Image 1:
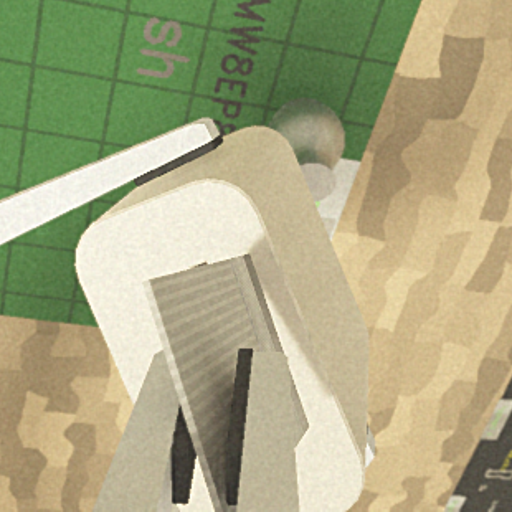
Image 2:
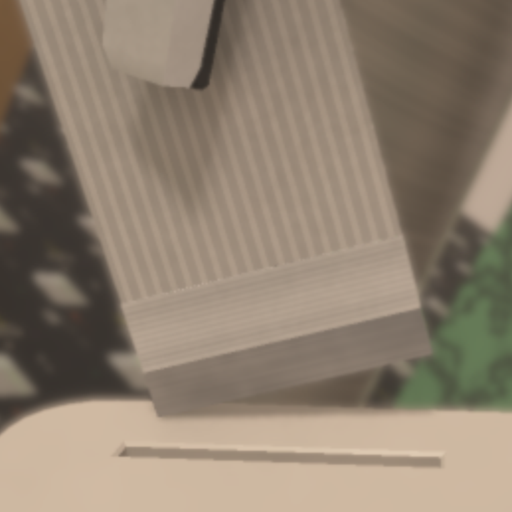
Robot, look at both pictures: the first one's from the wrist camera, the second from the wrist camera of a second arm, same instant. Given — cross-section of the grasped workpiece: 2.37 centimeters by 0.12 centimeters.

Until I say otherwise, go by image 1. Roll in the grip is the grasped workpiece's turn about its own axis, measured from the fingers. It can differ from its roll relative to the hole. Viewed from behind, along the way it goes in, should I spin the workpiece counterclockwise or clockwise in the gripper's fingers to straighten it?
clockwise
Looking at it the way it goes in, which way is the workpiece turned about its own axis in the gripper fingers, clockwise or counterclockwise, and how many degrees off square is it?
22° counterclockwise
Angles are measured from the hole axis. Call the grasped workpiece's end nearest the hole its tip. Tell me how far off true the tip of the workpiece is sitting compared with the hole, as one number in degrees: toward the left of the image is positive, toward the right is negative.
-10°
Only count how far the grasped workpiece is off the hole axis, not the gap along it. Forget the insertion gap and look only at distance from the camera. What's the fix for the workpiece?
Move it away from the camera.
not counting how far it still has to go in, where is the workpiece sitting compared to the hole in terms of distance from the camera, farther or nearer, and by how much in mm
nearer, 4.5 mm
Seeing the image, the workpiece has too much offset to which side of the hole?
The right
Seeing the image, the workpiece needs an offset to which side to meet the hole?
The left
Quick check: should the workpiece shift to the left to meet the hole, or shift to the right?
It should shift to the left.
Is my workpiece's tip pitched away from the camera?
Yes.
